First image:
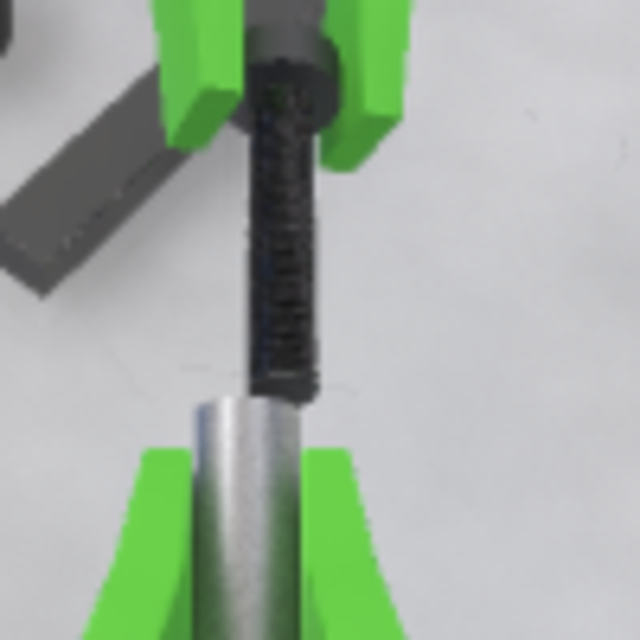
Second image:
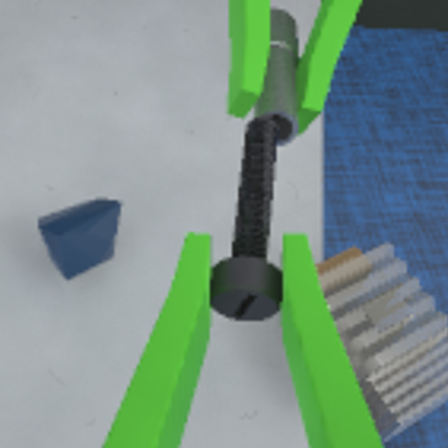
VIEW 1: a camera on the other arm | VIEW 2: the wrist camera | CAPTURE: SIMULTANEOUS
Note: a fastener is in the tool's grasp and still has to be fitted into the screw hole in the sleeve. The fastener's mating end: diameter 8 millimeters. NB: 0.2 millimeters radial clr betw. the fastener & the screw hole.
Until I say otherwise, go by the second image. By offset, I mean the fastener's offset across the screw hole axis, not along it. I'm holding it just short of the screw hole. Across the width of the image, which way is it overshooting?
To the left.
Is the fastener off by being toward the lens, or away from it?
Toward the lens, 2.0 mm.
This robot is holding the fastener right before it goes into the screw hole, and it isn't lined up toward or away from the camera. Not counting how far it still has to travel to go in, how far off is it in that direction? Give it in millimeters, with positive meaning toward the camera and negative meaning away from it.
+2.0 mm
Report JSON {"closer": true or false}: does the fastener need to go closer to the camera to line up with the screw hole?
{"closer": false}
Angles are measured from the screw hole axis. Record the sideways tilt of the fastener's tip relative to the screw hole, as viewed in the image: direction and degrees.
Right, 4.3°
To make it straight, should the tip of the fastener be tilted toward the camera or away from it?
The tip should be tilted 11.8° away from the camera.
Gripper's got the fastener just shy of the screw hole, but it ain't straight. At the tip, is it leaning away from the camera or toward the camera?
Toward
